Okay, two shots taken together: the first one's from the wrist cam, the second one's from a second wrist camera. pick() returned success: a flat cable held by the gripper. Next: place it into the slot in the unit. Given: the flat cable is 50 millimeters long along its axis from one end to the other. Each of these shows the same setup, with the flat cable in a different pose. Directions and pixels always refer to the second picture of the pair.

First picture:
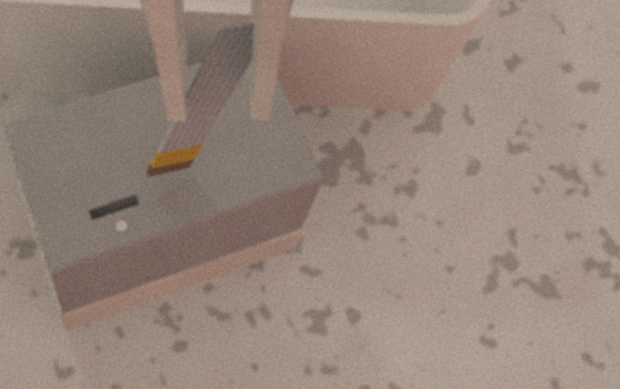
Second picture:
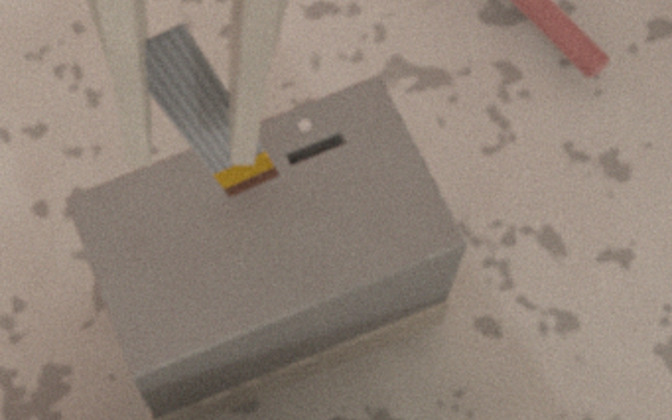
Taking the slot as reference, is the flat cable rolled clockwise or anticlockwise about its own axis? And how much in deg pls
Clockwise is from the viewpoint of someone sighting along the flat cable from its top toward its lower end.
Clockwise, 2°
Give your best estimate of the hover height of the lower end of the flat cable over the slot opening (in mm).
2.3 mm

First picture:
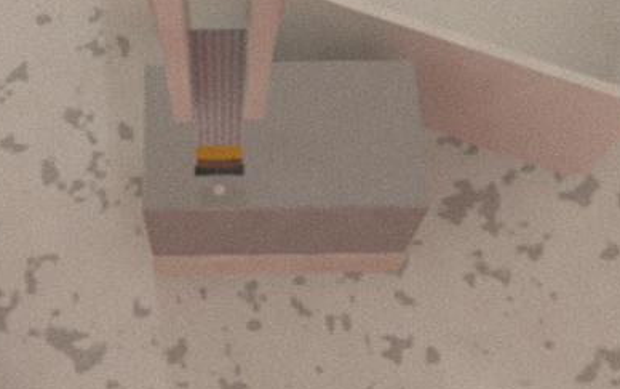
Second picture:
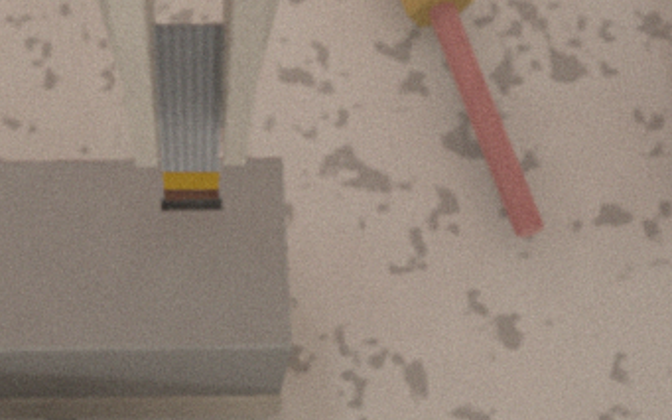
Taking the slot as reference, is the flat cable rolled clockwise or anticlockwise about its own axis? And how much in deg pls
0°
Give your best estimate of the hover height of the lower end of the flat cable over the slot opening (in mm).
2.8 mm

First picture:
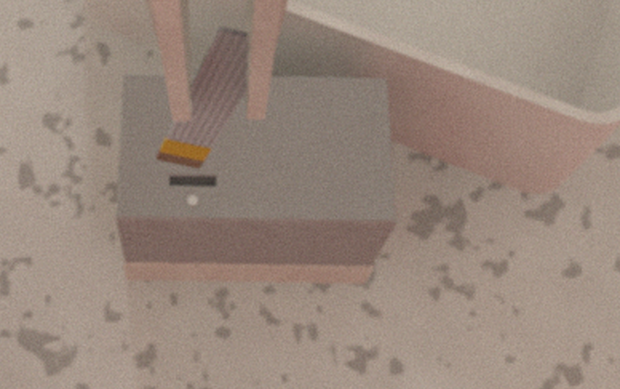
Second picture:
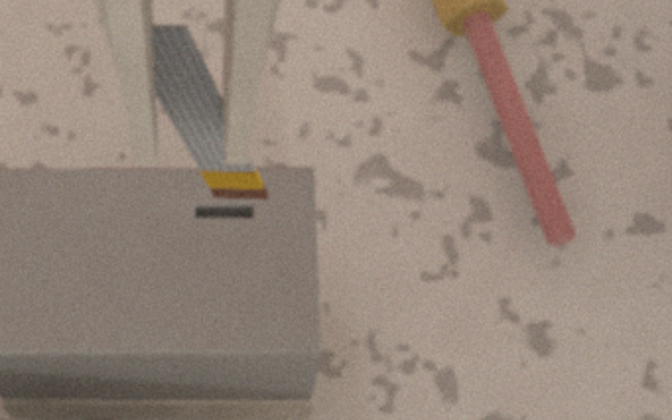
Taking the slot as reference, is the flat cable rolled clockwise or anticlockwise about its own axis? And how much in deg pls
Clockwise, 7°
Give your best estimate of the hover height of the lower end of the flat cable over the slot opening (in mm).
7.9 mm

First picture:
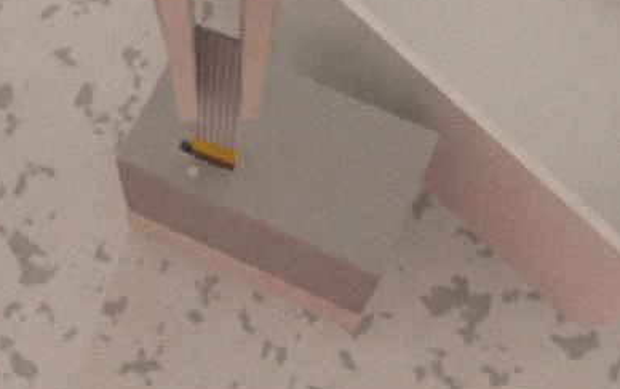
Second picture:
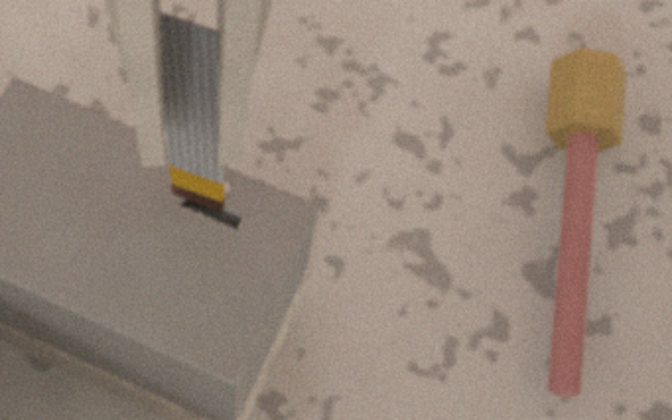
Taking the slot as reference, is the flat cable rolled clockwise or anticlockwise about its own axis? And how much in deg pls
Anticlockwise, 3°
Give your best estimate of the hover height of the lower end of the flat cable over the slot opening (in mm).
0.3 mm

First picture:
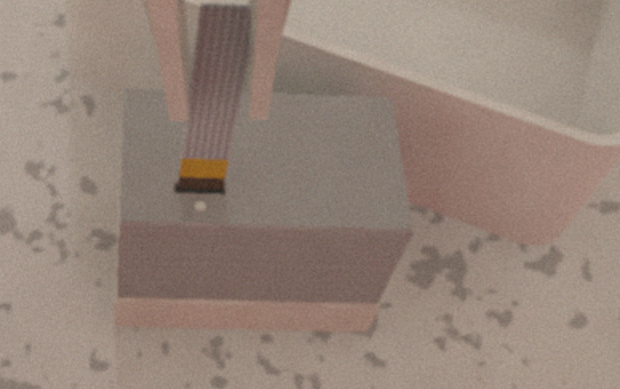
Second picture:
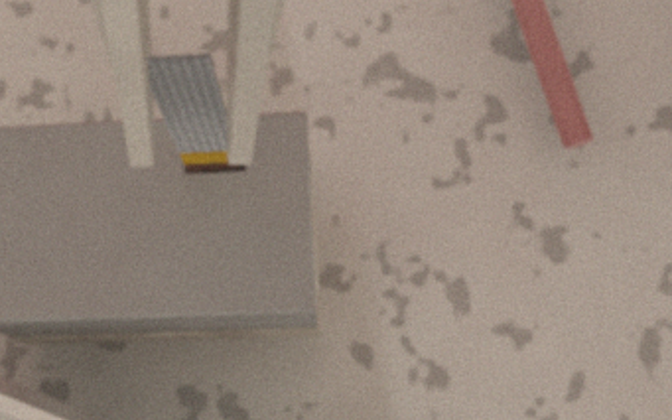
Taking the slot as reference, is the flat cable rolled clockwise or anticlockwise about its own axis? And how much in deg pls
0°
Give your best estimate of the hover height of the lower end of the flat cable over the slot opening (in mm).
0.2 mm
